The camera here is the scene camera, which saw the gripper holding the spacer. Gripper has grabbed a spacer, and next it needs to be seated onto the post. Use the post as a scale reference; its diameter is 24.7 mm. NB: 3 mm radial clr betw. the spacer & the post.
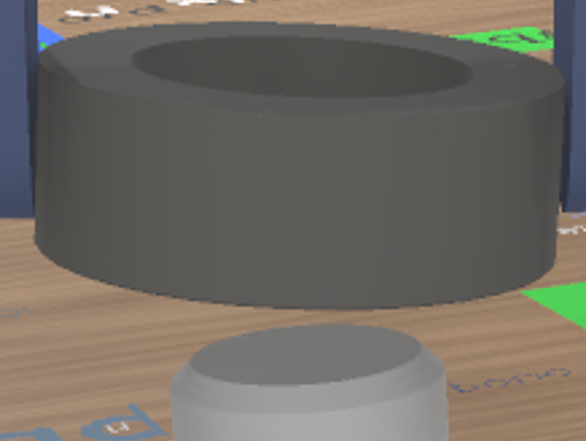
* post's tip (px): (305, 353)
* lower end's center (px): (295, 247)
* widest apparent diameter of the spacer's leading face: 521 px
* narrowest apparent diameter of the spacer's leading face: 117 px
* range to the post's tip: 31.0 cm
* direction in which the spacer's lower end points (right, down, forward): [-0.05, 0.97, 0.22]
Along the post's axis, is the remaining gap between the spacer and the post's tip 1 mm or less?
no
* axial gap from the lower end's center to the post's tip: 0.9 cm
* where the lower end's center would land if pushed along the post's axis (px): (301, 338)
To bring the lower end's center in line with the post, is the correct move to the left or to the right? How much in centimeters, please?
0.0 cm
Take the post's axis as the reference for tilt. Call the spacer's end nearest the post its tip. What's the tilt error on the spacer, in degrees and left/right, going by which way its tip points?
6.0° left
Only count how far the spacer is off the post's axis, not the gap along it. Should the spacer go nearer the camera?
Yes
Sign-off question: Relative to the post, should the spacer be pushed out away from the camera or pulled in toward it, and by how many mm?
In toward the camera, 5 mm
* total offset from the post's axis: 0.5 cm
